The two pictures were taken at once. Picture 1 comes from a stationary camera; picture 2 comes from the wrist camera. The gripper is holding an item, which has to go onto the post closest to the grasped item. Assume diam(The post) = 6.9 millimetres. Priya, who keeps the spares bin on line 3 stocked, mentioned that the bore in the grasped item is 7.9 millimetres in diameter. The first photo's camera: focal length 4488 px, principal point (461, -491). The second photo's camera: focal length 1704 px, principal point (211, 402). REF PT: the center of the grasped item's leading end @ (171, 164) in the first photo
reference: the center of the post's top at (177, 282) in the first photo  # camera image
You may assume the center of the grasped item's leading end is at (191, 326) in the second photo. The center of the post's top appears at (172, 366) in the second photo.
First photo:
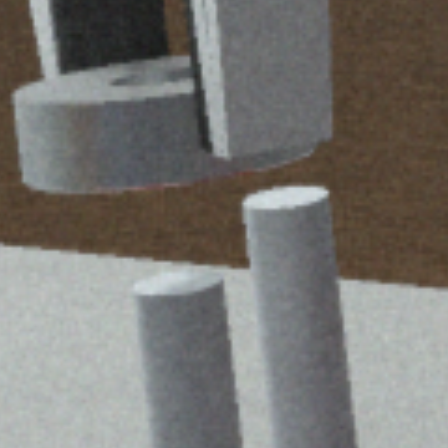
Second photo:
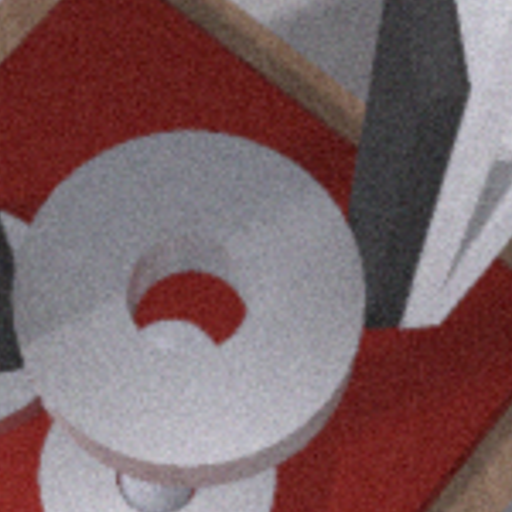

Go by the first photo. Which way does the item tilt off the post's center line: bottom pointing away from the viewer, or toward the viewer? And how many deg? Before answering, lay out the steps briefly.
Bottom at (171, 164)
10 mm back along its center line: (156, 31)
If it were straight, that would be at (155, 32)
The difference has a component of 2.0 px away from the viewer
At about 2.58 px/mm, that's 2.0 / 2.58 = 0.8 mm
Its top leans asin(0.8 / 10) = 5° that way, so its bottom points toward the viewer
Final answer: 5° toward
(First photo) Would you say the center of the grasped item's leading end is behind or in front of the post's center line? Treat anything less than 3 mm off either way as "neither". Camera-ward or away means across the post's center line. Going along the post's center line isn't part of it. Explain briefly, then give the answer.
The first photo: bottom at (171, 164), post at (177, 282)
The second photo: bottom at (191, 326), post at (172, 366)
Let g be the gap along the axis, d the offset away from the first photo's camera, and s the offset to the right in the first photo
s ≈ 0.6 mm
In the first photo it looks 8.7 mm out along the axis: 0.97 g + 0.24 d = 8.7
In the second photo it looks 0.9 mm across the axis (right is positive): -0.99 d + 0.17 s = 0.9
Solving: g = 9.2 mm, d = -0.8 mm
Final answer: neither
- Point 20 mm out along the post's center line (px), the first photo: (146, 20)
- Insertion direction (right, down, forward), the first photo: [0.11, 0.99, 0.08]
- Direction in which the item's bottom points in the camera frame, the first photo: [0.11, 0.99, 0.01]
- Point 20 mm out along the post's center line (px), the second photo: (183, 280)
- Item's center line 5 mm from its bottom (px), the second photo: (189, 301)
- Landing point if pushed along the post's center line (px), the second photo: (185, 362)
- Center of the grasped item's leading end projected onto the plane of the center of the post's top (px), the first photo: (185, 284)
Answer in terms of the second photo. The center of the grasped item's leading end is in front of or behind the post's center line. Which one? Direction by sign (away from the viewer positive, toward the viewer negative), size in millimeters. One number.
0.5
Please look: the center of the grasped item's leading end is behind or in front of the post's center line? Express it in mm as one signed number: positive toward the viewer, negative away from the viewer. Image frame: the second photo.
-0.5
